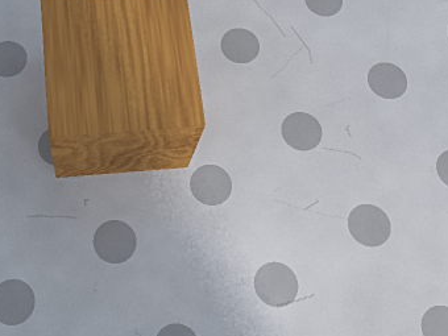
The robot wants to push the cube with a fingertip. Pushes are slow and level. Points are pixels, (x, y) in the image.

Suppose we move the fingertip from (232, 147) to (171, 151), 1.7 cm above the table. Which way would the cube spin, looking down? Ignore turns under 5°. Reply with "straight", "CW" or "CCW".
CW
